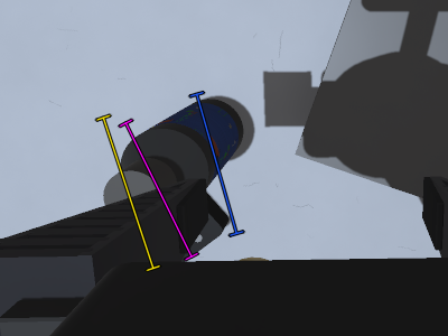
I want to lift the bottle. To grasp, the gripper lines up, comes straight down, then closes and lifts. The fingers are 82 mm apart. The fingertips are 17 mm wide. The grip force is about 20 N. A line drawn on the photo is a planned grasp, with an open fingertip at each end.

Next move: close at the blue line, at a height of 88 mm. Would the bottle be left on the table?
Yes
